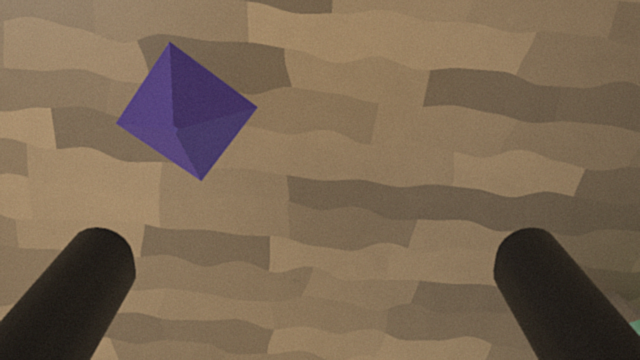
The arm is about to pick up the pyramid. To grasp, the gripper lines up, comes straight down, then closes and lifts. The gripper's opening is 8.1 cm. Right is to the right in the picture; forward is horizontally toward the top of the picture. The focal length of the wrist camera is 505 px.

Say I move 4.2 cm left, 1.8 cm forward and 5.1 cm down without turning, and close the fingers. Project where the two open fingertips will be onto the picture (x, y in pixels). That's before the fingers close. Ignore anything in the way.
(44, 120) and (311, 121)

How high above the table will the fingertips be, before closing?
1.0 cm

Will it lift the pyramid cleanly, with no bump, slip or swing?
No.

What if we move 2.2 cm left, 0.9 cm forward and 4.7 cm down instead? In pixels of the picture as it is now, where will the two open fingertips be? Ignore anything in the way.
(107, 152) and (374, 153)
